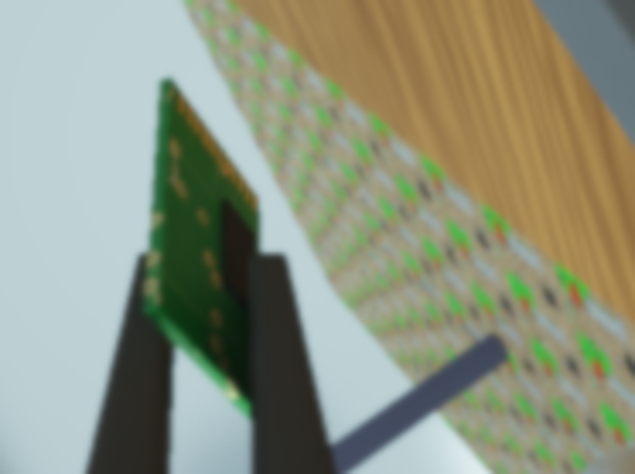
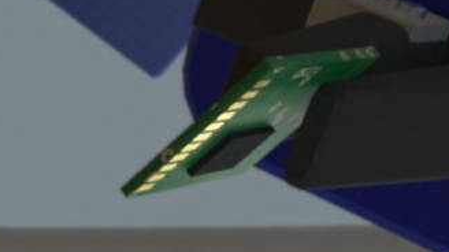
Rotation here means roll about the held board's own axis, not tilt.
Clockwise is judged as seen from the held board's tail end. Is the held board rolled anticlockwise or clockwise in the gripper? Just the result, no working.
anticlockwise
